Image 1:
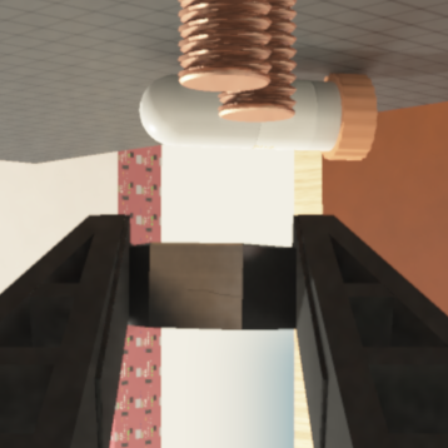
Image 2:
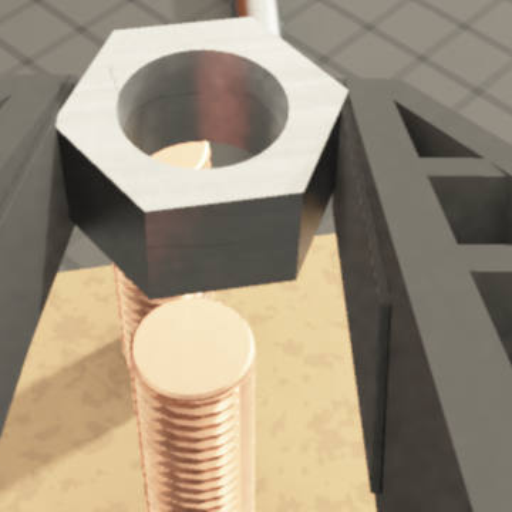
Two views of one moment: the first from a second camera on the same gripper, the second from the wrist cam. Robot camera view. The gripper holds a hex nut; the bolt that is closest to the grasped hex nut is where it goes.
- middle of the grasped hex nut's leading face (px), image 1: (212, 246)
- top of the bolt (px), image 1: (224, 83)
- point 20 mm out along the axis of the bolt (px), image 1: (224, 240)
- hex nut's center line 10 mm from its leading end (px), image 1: (210, 325)
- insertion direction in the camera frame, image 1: [0.00, -1.00, 0.03]
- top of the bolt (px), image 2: (191, 344)
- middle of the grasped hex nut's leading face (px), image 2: (203, 198)
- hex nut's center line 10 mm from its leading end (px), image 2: (202, 108)
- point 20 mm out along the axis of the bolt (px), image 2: (184, 199)
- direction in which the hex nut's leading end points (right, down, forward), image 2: [-0.03, 0.69, 0.73]
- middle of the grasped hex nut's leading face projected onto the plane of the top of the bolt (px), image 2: (208, 350)
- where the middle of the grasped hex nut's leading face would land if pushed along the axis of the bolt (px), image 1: (212, 82)

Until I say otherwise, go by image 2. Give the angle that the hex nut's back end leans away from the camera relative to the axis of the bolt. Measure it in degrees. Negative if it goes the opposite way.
0

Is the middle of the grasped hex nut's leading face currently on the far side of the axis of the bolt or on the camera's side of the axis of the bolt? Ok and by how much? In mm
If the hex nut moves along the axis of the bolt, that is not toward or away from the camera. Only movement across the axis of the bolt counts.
camera's side, 0.7 mm

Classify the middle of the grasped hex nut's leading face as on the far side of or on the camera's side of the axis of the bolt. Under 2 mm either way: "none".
none

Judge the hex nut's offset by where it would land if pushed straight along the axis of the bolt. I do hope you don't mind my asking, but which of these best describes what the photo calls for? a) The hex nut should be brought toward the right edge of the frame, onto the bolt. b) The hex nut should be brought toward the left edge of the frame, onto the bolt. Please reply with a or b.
b

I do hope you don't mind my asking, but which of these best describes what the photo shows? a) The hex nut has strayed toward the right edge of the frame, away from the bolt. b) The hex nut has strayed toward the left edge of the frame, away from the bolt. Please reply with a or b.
a

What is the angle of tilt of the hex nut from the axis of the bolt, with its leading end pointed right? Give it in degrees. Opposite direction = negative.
-1
